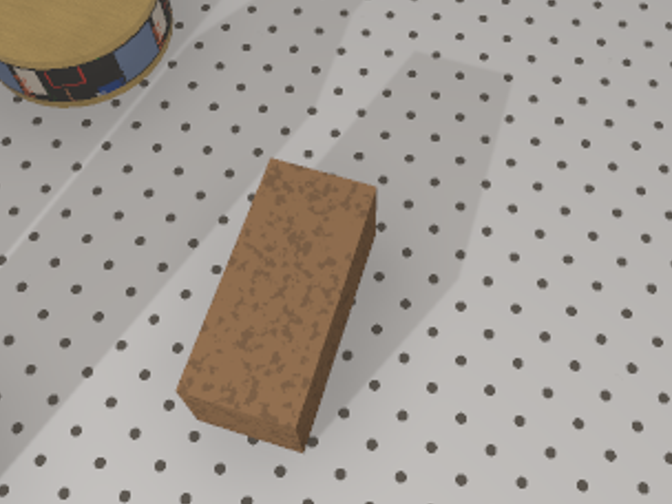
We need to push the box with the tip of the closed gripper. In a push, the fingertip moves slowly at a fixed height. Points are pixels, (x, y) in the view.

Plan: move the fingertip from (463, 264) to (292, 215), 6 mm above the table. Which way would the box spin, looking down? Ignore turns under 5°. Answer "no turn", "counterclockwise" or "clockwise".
counterclockwise
